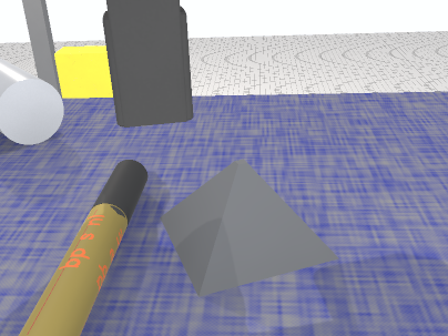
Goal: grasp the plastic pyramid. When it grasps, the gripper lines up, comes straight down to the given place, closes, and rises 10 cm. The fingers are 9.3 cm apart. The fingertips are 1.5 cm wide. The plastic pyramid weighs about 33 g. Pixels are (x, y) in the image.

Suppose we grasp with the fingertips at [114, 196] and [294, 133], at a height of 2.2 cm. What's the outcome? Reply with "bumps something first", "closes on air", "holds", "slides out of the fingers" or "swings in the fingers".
closes on air
